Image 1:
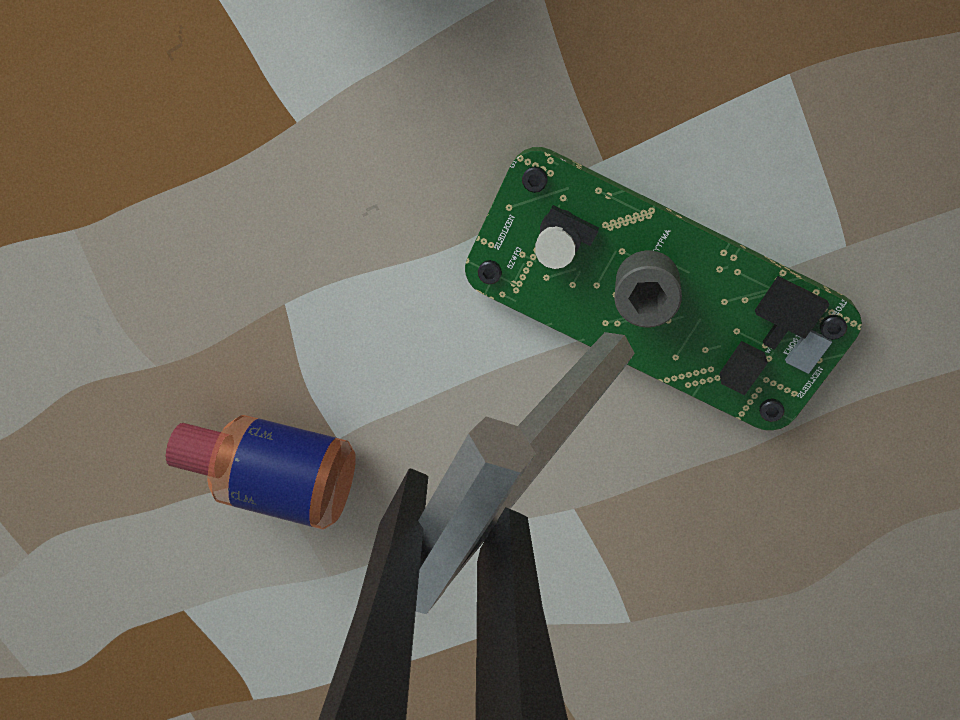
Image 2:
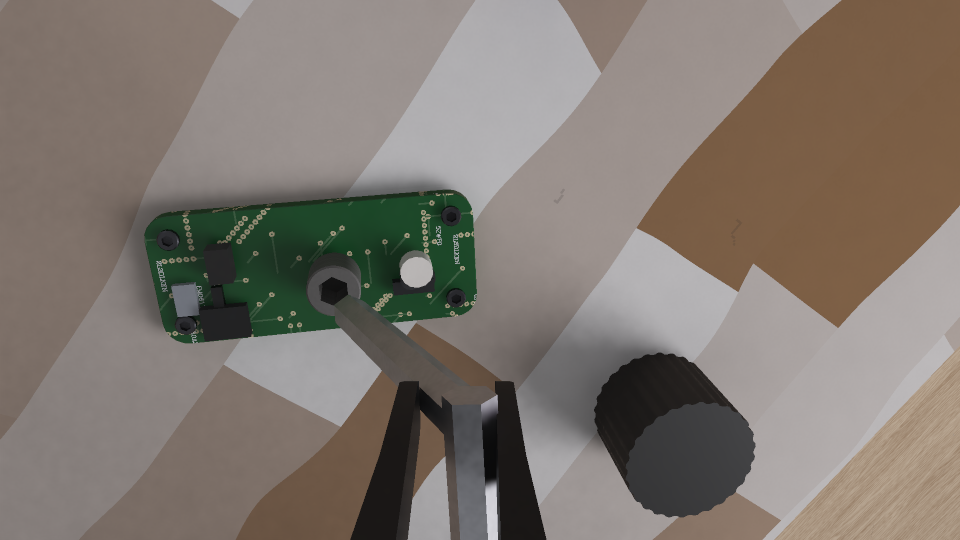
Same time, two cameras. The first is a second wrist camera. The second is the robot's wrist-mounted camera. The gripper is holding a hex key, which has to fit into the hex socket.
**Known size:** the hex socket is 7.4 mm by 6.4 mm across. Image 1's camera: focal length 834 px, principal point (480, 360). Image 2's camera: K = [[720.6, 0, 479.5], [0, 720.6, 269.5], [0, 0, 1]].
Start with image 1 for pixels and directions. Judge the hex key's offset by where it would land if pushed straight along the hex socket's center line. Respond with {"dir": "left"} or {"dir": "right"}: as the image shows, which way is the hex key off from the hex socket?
{"dir": "left"}
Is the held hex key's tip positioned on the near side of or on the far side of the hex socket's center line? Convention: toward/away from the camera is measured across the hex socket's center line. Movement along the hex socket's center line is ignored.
far side
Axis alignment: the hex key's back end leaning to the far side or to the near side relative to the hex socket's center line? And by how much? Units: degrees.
0°
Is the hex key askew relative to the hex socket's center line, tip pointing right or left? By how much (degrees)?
right, 18°
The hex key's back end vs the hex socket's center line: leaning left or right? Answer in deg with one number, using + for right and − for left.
-18
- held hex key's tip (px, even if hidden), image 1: (615, 349)
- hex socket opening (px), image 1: (647, 297)
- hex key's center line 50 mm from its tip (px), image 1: (477, 508)
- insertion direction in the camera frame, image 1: [0.17, -0.43, 0.88]
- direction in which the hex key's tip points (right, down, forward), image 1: [0.47, -0.41, 0.78]
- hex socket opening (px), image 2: (333, 291)
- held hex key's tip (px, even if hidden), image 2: (348, 311)
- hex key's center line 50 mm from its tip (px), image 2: (435, 389)
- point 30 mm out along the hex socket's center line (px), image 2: (327, 350)
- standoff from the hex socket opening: 21 mm
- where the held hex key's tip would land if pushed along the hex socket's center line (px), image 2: (350, 275)
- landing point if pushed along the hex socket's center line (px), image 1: (618, 303)
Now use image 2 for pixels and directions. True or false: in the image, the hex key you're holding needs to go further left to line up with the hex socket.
True
